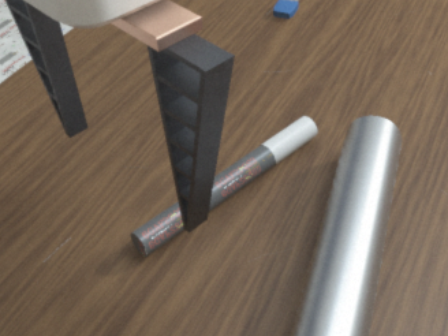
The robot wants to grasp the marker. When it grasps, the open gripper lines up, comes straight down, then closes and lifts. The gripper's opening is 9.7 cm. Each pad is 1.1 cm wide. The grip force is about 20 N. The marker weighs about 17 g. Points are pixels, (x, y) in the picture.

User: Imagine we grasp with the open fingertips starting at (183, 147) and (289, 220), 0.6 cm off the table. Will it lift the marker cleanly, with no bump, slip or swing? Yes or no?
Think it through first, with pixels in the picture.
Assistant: Way in: clear.
The fingers overlap it by 1.0 cm from their tips.
Width at the pads: 1.6 cm
Once gripped, the pads press on it head-on.
Weight: about 17 g
Center of mass: (232, 179), 0.0 cm horizontally from the middle of where it's gripped
The pads can hold that.
Answer: Yes
